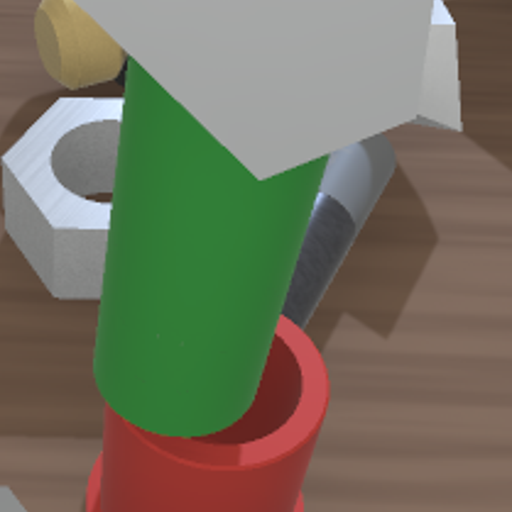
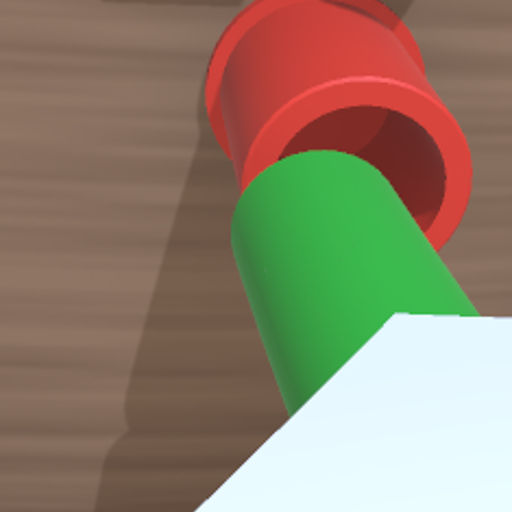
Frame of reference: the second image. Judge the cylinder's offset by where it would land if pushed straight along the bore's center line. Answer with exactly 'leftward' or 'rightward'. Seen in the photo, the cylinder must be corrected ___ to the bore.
rightward

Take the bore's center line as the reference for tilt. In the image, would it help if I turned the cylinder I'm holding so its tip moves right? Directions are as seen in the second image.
Yes
